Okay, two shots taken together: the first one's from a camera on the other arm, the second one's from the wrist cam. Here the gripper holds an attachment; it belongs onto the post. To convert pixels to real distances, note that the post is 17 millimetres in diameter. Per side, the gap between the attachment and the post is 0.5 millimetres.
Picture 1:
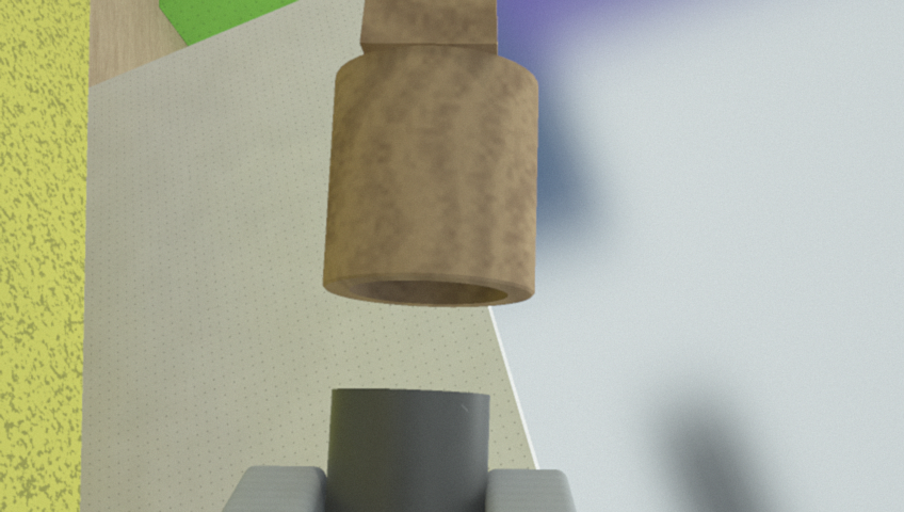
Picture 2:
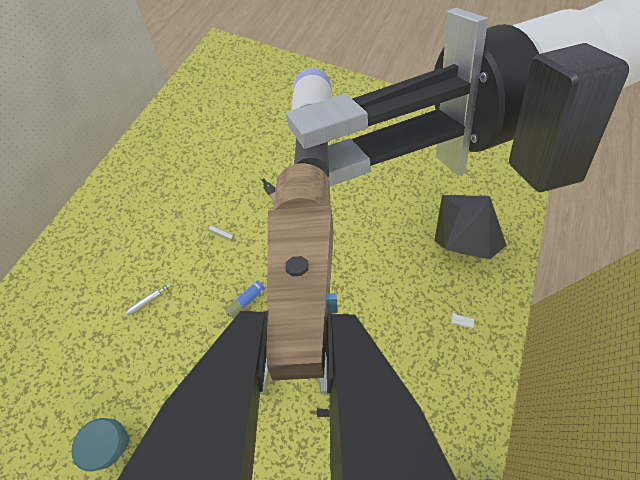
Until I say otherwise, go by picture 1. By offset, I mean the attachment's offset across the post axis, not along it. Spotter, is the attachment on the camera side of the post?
No

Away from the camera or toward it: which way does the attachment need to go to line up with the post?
toward

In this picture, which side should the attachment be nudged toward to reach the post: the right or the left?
It should be nudged toward the left.

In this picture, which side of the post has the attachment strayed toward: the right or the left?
It has strayed toward the right.
